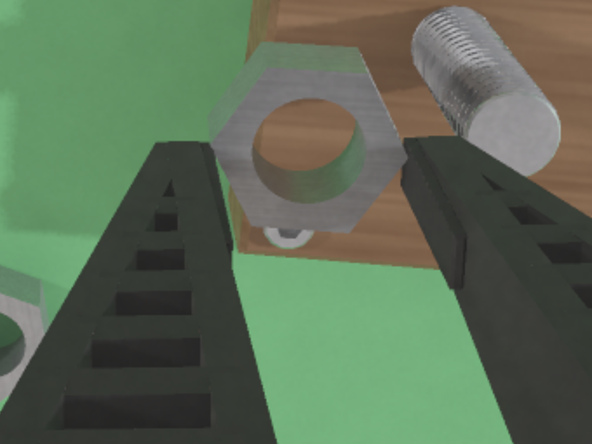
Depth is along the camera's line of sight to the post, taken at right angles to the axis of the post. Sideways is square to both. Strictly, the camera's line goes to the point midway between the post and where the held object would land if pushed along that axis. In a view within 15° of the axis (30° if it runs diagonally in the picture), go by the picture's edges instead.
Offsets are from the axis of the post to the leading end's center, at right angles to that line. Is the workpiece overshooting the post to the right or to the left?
left

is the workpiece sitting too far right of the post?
no

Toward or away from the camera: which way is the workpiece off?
Toward the camera

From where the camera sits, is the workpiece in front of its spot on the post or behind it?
in front
